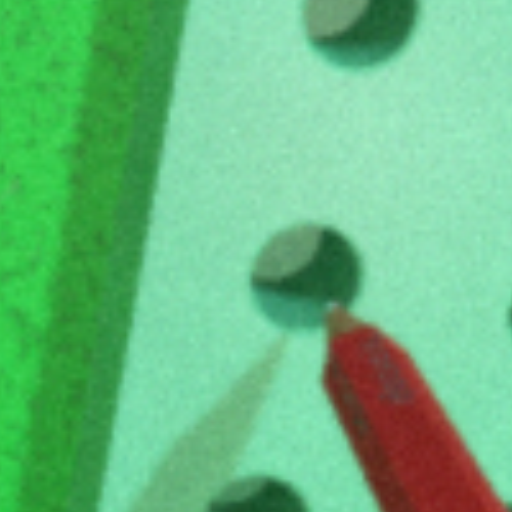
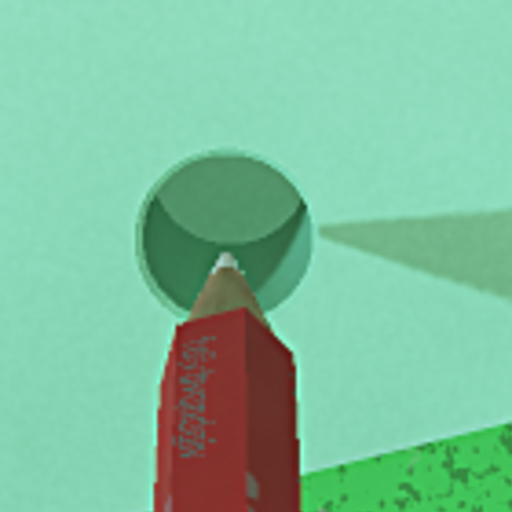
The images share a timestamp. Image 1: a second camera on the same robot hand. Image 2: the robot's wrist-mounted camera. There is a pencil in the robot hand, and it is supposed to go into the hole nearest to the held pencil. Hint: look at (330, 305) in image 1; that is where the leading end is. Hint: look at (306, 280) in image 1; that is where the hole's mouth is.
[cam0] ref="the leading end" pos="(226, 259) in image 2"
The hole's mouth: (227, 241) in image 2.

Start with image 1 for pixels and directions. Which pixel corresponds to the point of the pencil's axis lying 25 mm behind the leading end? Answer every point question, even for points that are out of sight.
(369, 376)

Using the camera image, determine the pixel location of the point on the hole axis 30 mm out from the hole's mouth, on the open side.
(366, 363)

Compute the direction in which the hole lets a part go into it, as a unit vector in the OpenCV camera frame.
[-0.08, -0.30, 0.95]

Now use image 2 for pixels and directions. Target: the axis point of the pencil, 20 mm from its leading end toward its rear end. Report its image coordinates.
(226, 360)

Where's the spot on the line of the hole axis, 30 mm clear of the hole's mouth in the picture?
(223, 364)

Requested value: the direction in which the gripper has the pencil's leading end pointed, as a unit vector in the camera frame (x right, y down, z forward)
[0.00, -0.51, 0.86]

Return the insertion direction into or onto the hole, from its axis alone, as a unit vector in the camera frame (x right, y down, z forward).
[0.01, -0.45, 0.89]

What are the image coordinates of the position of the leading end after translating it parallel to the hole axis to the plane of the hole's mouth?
(227, 226)

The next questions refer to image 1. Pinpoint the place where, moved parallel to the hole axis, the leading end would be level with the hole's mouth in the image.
(314, 283)

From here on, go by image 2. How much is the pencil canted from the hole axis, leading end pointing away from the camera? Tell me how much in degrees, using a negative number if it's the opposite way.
-3.7

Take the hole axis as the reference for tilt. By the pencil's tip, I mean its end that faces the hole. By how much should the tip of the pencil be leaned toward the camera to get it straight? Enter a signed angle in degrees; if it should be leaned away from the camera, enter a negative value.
-3.7°

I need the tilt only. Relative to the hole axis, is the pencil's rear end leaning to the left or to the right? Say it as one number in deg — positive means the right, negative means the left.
+0.8

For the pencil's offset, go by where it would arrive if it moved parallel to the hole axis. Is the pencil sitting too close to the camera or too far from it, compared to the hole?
Too close

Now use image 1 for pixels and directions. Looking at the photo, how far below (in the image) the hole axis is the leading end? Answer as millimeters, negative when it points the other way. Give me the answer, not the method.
0

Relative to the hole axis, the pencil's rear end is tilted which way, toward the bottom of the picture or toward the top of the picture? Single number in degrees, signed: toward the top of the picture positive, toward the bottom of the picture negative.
+0.9
